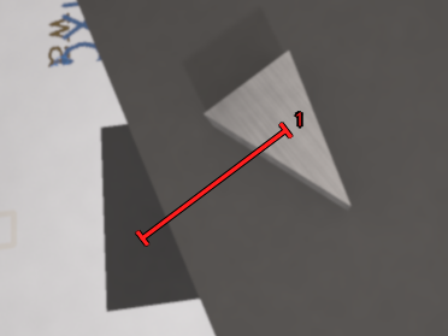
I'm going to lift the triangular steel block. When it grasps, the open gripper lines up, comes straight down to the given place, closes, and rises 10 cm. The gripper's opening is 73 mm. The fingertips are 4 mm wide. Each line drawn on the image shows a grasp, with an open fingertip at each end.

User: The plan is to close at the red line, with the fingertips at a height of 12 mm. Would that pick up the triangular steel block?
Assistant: No.
